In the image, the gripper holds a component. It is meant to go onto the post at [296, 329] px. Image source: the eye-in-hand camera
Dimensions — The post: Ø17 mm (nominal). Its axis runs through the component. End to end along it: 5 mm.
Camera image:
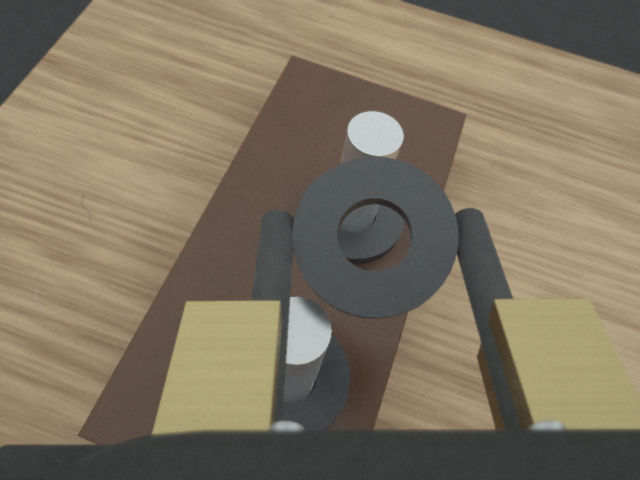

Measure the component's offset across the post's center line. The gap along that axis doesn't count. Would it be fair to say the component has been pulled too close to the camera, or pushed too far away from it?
pushed

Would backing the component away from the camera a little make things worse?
Yes

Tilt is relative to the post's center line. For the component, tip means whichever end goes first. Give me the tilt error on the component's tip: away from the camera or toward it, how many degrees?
Away from the camera, 17°

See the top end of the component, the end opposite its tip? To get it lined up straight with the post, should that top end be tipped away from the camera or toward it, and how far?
Away from the camera, 17 degrees.

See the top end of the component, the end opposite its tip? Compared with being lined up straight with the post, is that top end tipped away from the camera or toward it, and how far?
Toward the camera, 17 degrees.

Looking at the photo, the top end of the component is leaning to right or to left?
left

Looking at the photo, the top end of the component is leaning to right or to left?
left

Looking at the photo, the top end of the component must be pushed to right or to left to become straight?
right

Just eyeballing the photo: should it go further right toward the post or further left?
It should go further left.

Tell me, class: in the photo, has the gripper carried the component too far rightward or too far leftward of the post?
It has carried it too far rightward.

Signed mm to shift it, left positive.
11.7 mm
